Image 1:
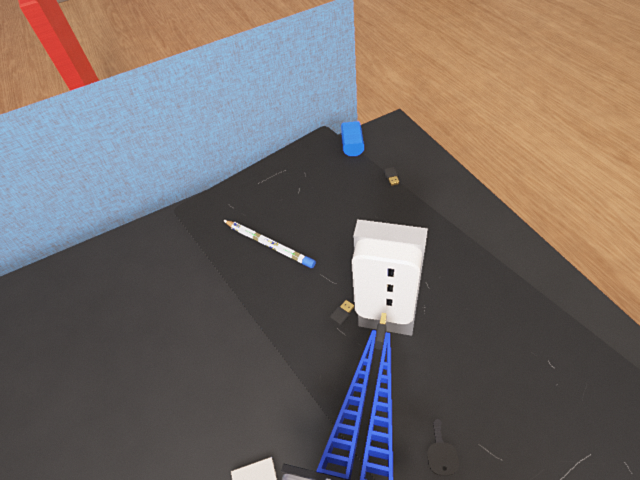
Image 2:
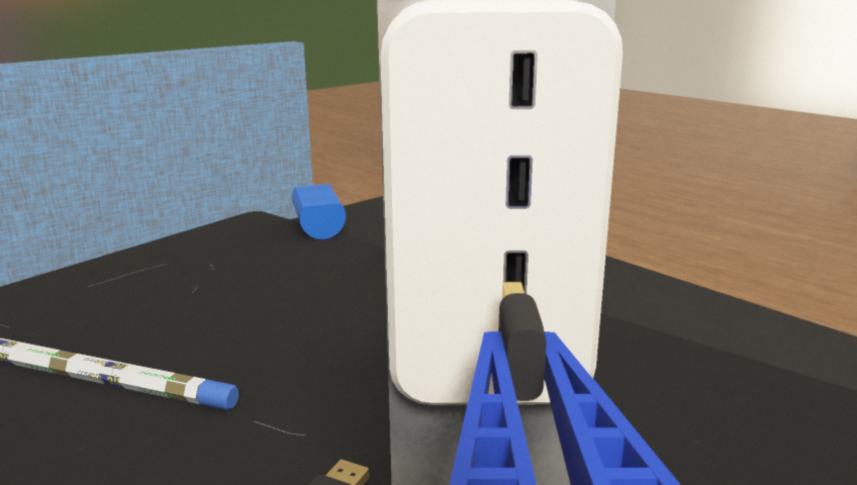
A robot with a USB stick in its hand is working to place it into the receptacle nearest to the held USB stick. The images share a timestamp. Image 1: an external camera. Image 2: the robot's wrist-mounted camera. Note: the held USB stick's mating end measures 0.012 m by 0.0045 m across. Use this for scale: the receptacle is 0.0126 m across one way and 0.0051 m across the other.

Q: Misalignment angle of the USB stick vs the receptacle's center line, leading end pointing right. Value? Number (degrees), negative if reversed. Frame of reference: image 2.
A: 0
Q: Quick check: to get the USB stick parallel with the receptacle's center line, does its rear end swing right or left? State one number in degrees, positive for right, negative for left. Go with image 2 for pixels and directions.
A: 0
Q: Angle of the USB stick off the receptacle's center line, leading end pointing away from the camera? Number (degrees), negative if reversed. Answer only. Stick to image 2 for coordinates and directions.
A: 0
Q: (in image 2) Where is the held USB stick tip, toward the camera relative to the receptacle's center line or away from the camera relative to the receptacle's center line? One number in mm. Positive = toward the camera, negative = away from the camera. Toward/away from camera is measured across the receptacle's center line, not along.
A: -1.1
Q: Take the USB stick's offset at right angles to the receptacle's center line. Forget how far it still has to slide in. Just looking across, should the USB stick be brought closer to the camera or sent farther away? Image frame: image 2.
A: closer
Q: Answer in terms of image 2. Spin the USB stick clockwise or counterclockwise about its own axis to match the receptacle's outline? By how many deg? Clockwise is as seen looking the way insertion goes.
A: 0°
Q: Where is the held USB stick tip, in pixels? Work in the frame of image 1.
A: (384, 315)
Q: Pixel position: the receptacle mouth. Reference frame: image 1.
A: (389, 302)
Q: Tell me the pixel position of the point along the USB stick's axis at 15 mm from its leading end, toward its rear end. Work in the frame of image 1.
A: (381, 330)
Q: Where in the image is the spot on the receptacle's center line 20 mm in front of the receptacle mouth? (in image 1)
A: (386, 321)
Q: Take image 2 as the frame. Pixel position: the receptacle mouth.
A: (515, 275)
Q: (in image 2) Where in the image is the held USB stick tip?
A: (510, 304)
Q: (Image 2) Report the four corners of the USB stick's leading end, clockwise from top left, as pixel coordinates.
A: (502, 281), (521, 281), (519, 326), (500, 326)
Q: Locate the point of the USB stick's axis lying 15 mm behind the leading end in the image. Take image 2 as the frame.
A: (518, 333)
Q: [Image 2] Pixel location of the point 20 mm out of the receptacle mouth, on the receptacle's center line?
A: (525, 308)
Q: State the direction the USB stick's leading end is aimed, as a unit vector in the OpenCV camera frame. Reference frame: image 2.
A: [0.00, -0.35, 0.94]
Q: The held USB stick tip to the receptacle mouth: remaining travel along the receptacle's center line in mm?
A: 13.9 mm
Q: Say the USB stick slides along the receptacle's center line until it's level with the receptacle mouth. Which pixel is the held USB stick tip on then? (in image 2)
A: (505, 281)
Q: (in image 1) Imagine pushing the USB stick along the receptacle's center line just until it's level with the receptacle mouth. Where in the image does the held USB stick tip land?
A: (386, 302)
